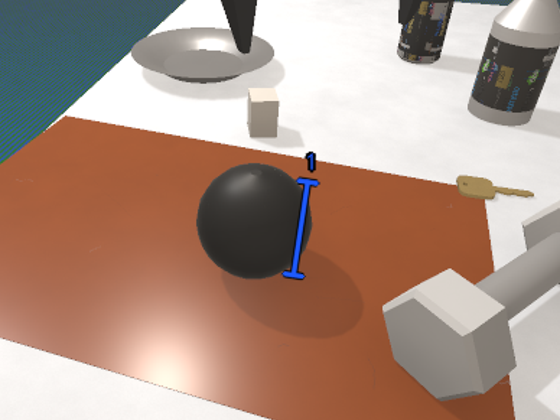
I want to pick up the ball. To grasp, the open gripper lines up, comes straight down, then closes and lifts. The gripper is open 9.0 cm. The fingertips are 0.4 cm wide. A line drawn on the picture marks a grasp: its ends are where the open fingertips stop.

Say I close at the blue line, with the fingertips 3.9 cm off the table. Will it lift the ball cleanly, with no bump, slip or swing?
No.
